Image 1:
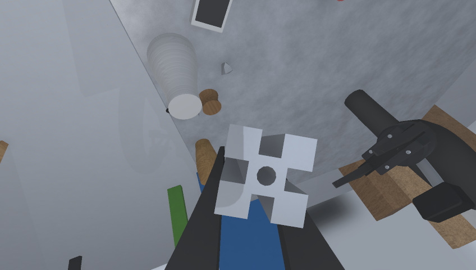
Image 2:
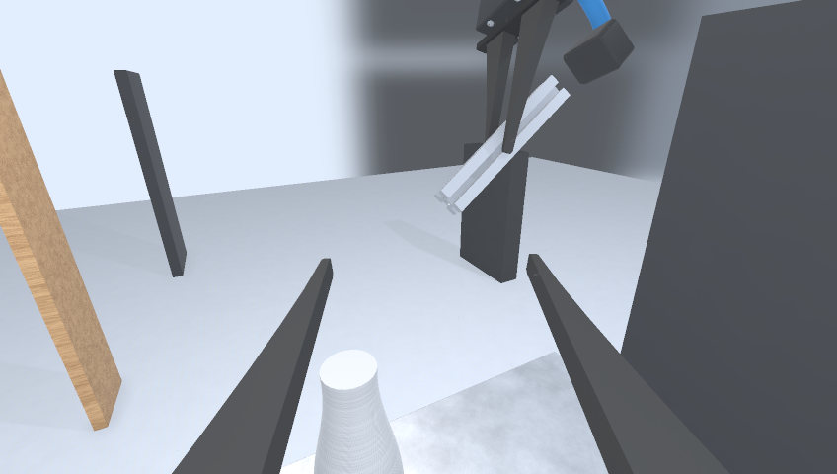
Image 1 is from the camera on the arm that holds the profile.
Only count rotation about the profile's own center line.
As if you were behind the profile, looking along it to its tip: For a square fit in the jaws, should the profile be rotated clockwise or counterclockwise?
Counterclockwise
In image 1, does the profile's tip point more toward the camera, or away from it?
Away
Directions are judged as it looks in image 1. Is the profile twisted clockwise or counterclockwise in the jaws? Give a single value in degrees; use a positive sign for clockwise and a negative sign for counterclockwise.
11
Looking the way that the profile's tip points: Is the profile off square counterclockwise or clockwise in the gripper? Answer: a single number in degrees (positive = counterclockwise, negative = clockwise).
-11
